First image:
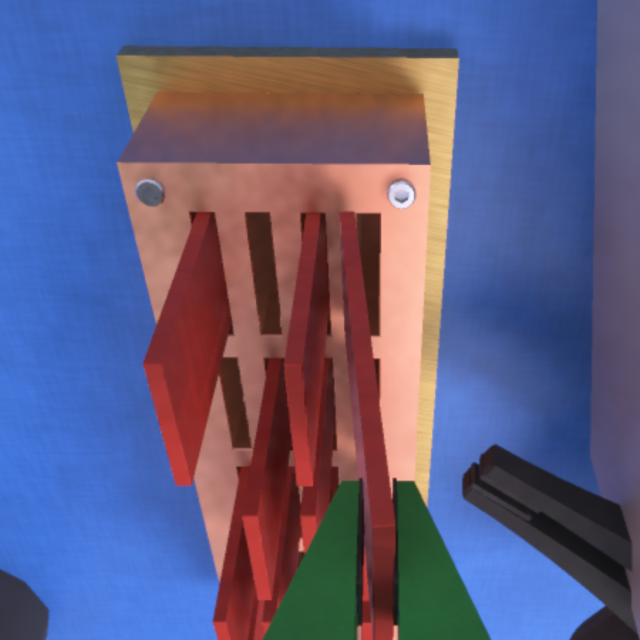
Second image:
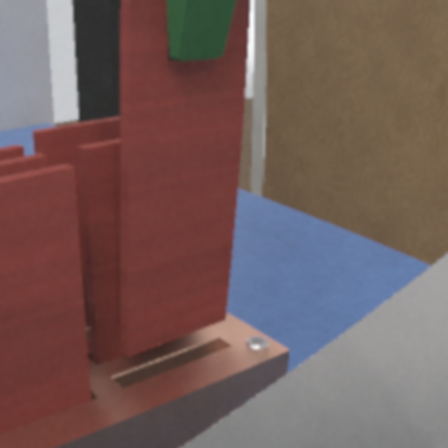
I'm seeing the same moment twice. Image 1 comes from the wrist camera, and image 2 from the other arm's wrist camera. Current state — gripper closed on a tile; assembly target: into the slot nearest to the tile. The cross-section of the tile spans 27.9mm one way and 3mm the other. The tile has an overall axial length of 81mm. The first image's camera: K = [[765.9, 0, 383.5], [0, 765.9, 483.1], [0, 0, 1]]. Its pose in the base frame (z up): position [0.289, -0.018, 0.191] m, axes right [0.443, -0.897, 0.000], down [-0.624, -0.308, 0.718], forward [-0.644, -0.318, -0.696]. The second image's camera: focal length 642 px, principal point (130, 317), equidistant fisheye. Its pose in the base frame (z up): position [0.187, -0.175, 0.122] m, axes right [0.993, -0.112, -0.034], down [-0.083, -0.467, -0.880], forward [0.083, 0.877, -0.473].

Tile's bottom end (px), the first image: (349, 274)
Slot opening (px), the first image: (368, 279)
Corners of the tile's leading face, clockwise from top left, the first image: (339, 211), (354, 210), (357, 329), (344, 329)
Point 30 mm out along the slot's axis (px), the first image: (366, 363)
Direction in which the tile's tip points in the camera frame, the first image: [-0.09, -0.72, 0.69]
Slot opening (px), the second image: (173, 361)
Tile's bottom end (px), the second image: (175, 335)
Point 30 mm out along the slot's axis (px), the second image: (172, 236)
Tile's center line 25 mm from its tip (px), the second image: (180, 236)
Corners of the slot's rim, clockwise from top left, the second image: (111, 377), (217, 337), (230, 345), (123, 387)
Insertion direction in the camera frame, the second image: [0.03, 0.88, 0.47]
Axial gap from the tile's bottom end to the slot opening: 3.7 mm
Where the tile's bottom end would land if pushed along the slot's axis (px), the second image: (175, 349)
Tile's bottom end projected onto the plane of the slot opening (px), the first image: (349, 264)
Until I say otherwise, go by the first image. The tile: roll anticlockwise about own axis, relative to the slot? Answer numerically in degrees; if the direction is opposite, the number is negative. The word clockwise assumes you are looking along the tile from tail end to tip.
0
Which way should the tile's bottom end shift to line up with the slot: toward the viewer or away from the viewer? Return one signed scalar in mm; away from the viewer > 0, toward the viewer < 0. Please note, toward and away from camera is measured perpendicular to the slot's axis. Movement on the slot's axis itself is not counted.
3.2
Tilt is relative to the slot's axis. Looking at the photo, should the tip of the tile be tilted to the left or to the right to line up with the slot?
To the right.
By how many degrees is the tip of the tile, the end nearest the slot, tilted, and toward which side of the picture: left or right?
5° to the left
